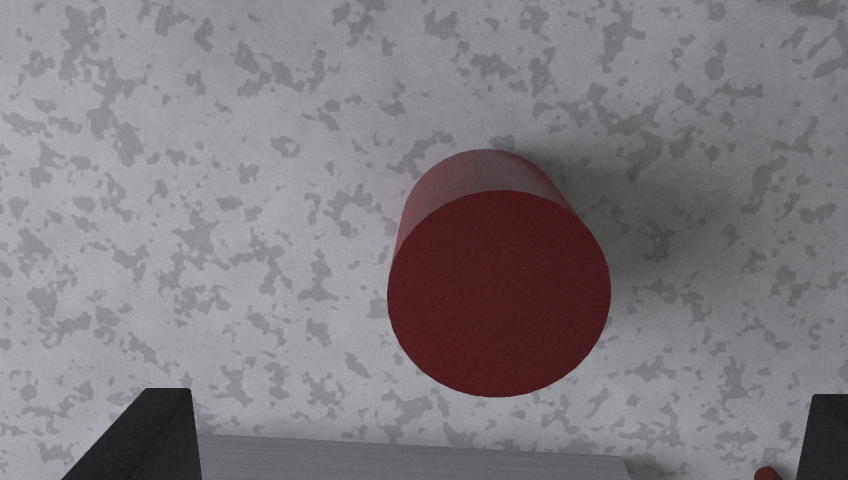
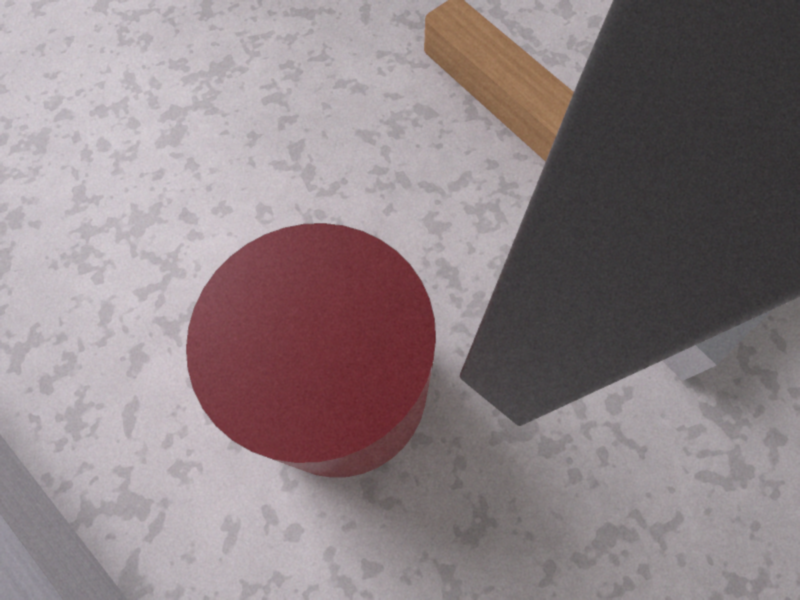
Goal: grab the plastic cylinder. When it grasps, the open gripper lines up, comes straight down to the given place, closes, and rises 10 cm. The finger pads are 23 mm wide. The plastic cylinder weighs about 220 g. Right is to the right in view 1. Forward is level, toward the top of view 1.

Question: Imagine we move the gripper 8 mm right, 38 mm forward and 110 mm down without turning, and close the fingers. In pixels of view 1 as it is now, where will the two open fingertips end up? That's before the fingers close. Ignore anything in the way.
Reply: (332, 135) and (660, 135)

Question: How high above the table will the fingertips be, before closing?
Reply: 46 mm

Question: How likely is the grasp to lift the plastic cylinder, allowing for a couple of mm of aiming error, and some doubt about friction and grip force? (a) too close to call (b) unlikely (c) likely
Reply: b
